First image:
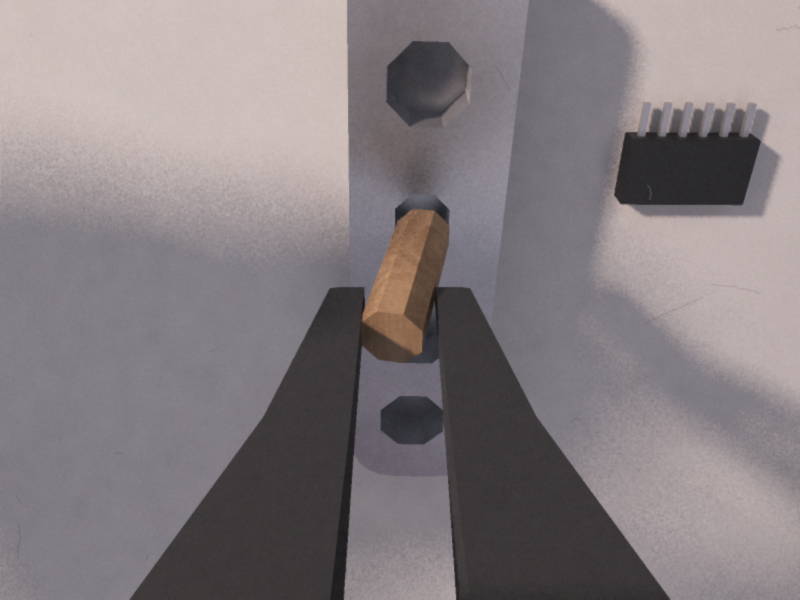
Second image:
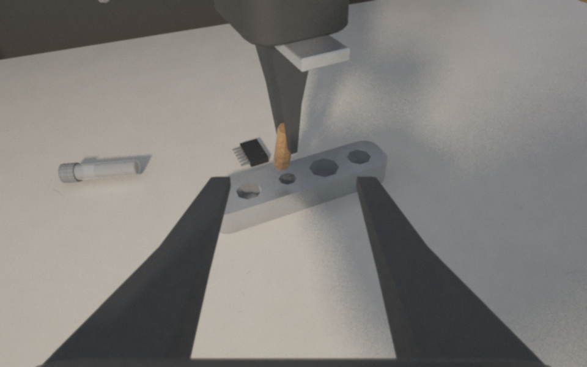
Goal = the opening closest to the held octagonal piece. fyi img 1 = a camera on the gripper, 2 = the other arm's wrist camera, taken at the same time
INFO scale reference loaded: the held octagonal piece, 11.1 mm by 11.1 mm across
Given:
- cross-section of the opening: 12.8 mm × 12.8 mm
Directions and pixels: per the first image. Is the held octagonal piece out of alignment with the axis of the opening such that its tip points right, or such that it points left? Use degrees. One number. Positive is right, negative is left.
11
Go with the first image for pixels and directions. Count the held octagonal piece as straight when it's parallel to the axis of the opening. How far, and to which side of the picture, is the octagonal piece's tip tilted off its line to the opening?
11° to the right
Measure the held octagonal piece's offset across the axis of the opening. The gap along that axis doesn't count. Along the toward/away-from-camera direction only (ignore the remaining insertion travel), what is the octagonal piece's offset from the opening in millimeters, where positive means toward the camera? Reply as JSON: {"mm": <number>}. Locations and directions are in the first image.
{"mm": 4.1}
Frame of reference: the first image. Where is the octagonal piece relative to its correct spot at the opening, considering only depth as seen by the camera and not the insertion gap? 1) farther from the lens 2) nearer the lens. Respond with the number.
2
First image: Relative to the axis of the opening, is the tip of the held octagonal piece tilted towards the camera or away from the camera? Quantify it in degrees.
6° towards
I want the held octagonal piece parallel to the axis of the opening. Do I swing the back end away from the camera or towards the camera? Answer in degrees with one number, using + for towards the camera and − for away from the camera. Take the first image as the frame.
6
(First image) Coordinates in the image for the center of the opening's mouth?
(422, 219)
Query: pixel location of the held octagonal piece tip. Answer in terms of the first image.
(423, 232)
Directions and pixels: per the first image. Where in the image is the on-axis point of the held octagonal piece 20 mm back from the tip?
(406, 287)
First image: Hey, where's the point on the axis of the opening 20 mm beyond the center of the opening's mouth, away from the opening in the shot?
(424, 259)
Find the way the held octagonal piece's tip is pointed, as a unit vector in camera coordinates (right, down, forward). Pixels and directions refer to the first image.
[0.19, -0.60, 0.78]
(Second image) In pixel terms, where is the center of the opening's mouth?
(287, 178)
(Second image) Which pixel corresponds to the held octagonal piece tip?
(281, 164)
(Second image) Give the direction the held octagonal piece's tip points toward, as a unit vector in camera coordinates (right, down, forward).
[-0.13, 0.65, 0.75]
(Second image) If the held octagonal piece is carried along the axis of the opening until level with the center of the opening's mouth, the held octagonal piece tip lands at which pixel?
(282, 180)
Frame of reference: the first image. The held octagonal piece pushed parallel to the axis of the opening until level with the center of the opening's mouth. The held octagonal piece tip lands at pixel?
(421, 203)
